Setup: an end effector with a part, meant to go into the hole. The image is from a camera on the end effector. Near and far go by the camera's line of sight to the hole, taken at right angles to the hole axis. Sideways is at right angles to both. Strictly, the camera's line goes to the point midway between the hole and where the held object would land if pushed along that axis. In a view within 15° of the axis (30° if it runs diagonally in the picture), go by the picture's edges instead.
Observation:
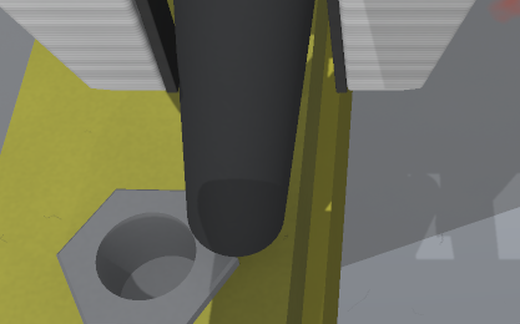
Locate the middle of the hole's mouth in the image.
x=146, y=255
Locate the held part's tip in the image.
x=236, y=212
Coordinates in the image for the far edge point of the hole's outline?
x=132, y=216
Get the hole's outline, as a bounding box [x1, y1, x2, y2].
[95, 212, 196, 300]
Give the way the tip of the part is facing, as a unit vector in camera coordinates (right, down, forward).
[-0.17, 0.46, 0.87]
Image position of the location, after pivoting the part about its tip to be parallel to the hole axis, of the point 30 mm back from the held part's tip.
x=189, y=52
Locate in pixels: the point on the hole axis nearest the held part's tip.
x=143, y=250
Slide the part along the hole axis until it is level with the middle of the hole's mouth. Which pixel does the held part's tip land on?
x=237, y=217
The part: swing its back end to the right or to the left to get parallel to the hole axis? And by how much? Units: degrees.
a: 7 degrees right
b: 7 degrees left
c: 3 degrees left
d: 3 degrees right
b
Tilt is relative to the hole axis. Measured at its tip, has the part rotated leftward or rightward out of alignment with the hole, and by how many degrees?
Leftward, 7°
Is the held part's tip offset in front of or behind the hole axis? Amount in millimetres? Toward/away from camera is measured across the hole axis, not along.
behind, 0.3 mm
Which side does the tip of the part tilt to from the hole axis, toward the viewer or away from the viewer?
away
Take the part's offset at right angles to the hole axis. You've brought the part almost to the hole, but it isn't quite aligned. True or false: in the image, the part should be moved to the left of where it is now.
True
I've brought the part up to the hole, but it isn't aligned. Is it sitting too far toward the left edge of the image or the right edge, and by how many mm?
The right edge, 11.7 mm
